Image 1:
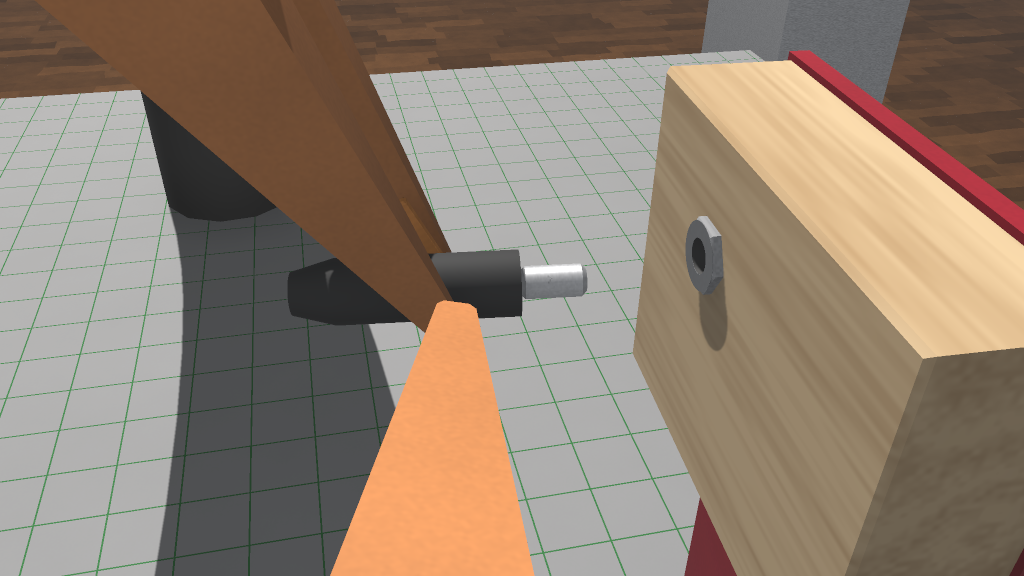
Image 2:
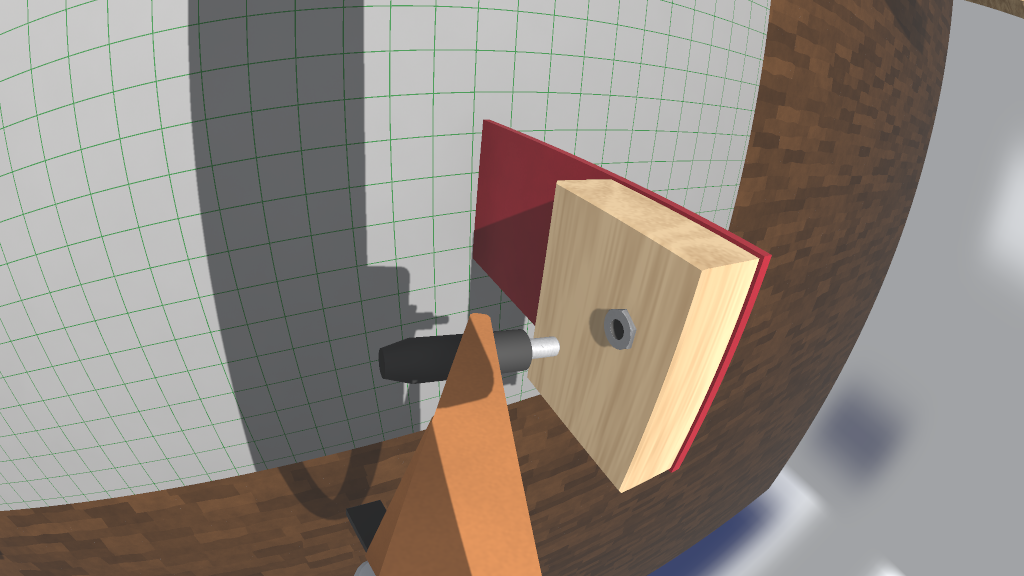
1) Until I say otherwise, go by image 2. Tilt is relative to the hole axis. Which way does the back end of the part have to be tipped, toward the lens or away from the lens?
Away from the lens
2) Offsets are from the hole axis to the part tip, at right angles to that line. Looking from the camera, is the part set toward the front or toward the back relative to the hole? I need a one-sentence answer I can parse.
It is set toward the back.
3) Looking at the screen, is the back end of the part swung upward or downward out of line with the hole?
upward
